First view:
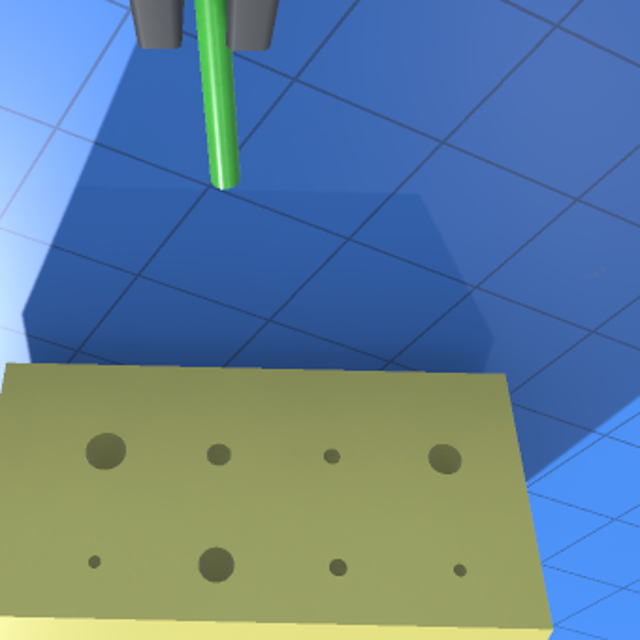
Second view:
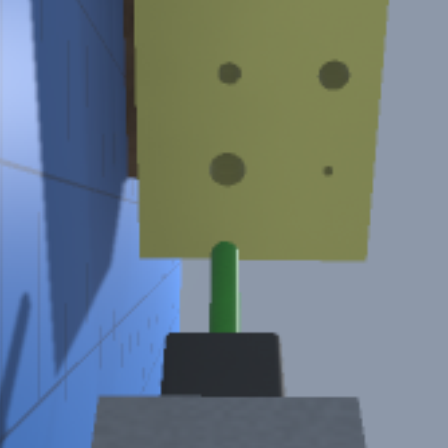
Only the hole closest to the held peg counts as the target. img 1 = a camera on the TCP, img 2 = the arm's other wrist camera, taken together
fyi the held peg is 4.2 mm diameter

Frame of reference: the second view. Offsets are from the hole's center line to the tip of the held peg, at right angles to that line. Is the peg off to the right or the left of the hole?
It's off to the left.
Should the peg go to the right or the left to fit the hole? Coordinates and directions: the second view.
It should go to the right.
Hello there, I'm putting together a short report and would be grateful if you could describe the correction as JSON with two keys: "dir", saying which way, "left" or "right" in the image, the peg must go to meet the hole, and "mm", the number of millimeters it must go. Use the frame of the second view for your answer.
{"dir": "right", "mm": 1}
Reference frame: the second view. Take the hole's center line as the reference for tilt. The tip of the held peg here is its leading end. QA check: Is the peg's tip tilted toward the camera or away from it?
The tip is tilted 4° toward the camera.
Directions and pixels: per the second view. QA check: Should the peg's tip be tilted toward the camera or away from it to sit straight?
The tip should be tilted 4° away from the camera.
